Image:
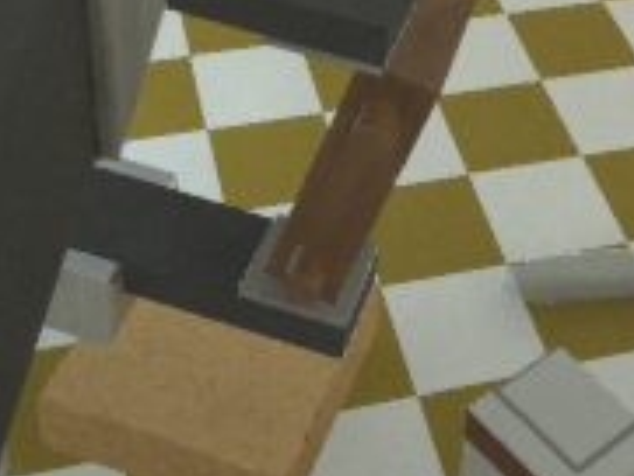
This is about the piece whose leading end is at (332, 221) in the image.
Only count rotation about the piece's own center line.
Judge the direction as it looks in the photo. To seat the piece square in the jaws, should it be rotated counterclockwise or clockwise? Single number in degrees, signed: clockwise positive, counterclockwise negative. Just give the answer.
-14
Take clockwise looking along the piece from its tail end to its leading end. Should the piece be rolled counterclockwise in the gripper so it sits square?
no
